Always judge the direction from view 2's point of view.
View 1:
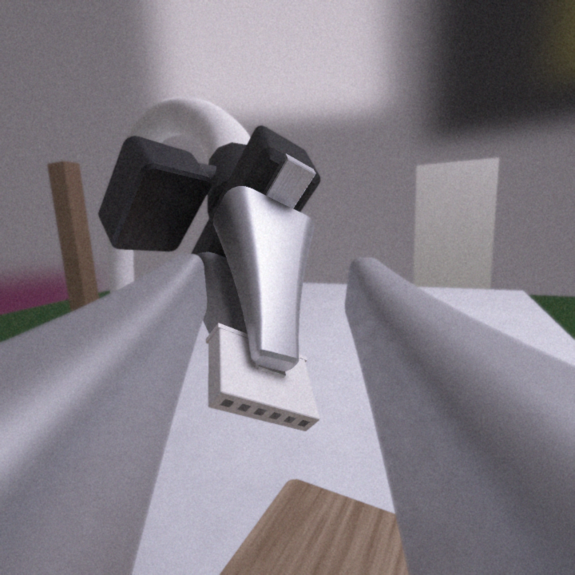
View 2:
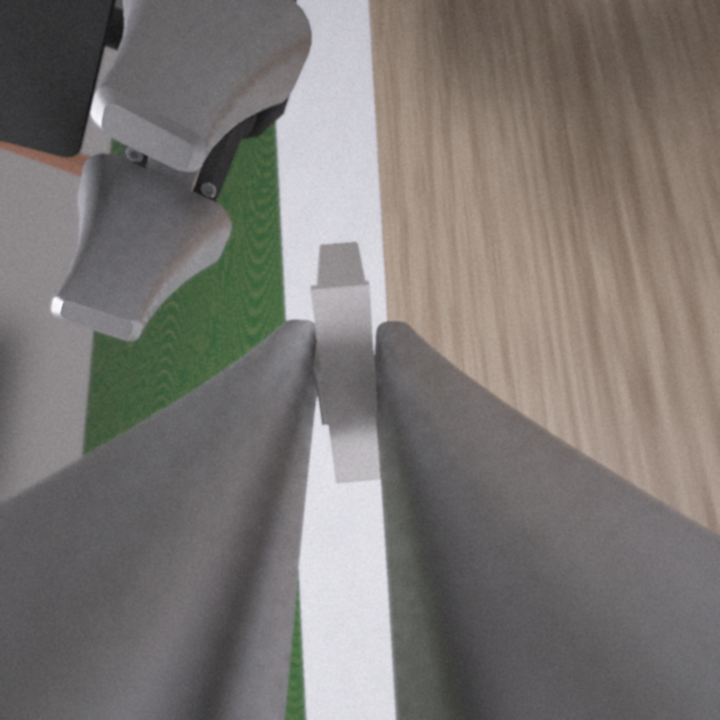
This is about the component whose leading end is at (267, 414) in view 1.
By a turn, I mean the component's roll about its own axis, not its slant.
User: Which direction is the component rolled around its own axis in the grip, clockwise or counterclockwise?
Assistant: counterclockwise
